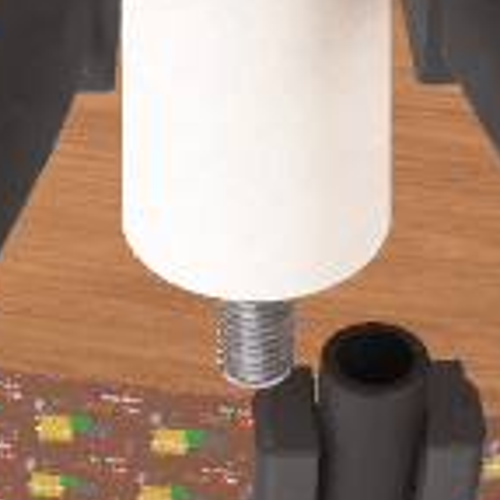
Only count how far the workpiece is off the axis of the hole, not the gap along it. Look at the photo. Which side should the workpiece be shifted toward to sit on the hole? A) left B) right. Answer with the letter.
B

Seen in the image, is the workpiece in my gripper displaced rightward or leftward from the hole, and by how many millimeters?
Leftward, 12.5 mm

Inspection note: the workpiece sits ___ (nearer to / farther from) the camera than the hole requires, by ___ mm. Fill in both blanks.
Nearer to, 4.4 mm

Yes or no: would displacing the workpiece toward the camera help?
No
